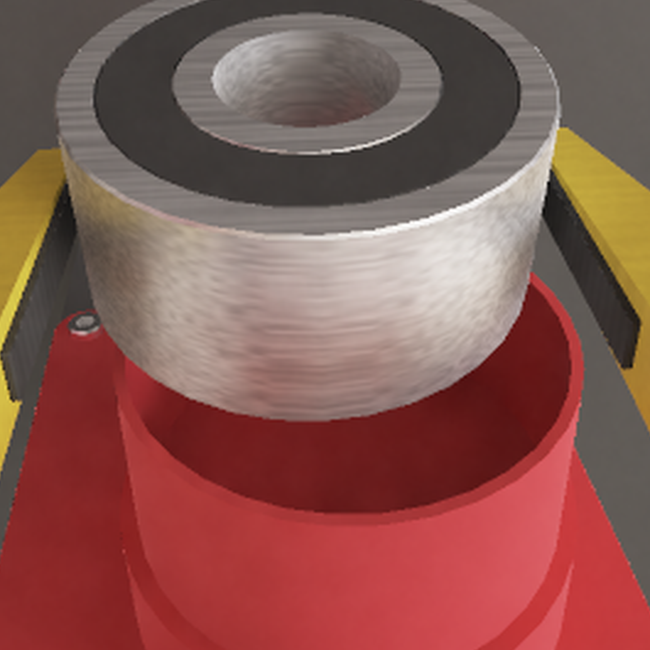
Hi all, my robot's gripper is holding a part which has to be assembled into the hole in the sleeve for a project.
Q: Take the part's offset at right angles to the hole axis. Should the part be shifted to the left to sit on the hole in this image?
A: No
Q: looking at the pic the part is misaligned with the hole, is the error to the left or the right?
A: to the left
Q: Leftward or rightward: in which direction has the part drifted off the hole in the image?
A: Leftward
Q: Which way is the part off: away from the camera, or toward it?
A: away
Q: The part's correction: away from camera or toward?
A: Toward the camera.
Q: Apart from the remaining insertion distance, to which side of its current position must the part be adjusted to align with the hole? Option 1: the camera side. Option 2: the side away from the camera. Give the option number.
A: 1
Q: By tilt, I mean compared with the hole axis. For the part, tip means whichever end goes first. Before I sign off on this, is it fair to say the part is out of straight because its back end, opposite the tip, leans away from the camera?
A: No
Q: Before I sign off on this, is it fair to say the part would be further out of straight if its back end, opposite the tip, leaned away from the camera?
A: No
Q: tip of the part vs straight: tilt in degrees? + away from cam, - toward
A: +7°
